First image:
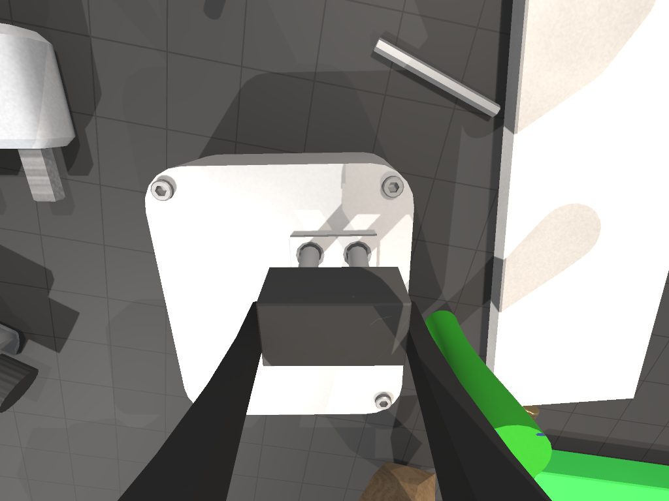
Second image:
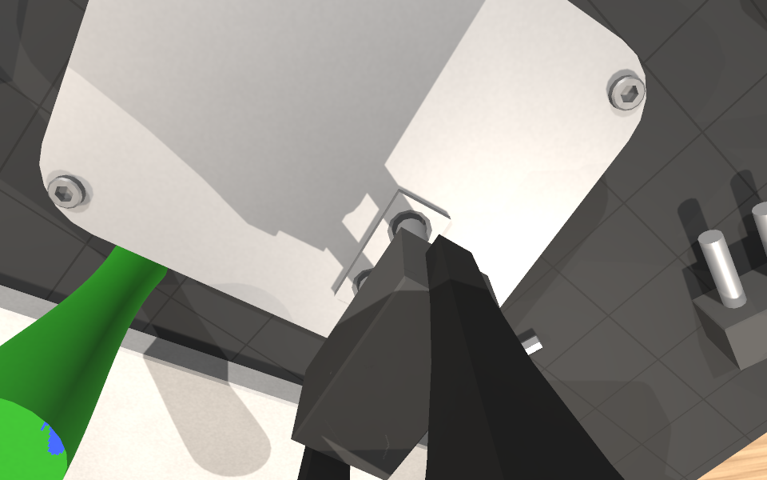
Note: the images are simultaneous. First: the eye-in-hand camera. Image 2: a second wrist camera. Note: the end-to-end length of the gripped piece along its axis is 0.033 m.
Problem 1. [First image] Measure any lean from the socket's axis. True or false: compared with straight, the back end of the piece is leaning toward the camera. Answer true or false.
false

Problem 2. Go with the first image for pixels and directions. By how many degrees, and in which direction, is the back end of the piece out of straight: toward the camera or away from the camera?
3°, away from the camera

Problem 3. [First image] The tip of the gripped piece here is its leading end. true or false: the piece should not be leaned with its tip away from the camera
false
